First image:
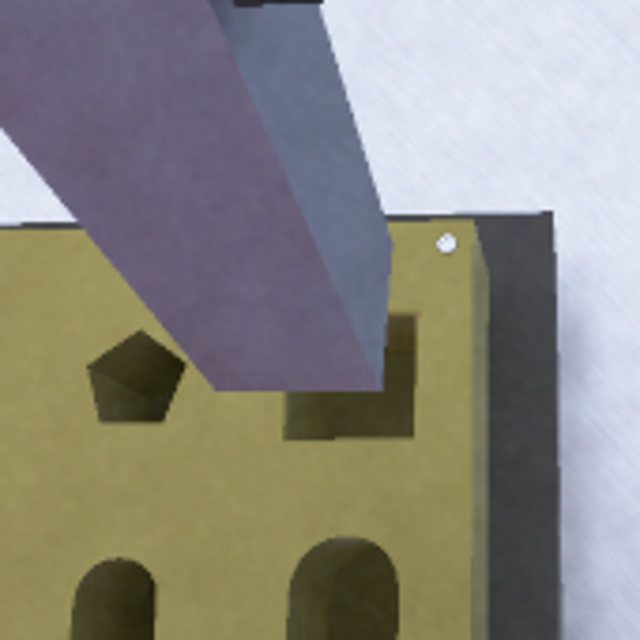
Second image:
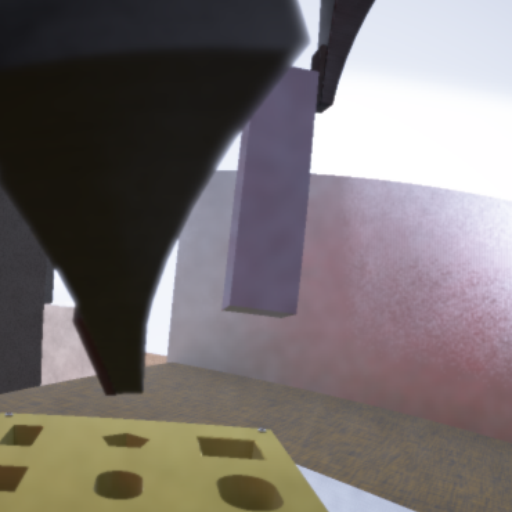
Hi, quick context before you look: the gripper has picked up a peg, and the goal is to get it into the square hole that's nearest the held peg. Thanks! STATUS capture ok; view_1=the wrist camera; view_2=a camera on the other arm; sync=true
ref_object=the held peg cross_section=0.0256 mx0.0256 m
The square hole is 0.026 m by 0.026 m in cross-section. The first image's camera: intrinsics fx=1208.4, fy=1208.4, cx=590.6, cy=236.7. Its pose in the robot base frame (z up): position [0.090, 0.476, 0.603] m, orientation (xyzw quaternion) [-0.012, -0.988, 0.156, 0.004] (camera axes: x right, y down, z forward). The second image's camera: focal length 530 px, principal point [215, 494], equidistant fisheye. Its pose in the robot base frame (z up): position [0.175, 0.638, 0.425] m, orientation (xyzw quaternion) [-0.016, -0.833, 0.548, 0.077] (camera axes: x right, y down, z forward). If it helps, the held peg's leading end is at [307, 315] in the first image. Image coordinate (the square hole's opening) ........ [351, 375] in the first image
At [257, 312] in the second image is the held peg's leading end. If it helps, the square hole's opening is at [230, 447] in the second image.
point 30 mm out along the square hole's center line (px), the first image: [321, 342]
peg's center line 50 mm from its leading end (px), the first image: [226, 159]
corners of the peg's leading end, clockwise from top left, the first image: [236, 242], [393, 243], [381, 391], [215, 391]
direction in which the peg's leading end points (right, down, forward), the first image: [-0.01, 0.44, 0.90]
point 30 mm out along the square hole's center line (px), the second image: [238, 378]
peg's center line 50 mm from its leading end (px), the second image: [269, 194]
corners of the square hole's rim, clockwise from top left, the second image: [197, 436], [254, 440], [265, 459], [202, 455]
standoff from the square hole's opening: 58.2 mm
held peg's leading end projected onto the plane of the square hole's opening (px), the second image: [239, 449]
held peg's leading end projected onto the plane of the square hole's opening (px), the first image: [369, 385]
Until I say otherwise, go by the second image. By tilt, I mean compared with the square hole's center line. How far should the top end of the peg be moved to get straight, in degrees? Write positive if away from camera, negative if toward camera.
-8.1°
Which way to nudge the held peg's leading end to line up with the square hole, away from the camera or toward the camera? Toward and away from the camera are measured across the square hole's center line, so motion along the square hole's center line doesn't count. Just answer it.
away
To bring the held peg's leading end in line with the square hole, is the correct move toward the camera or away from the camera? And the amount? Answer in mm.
away, 1.3 mm
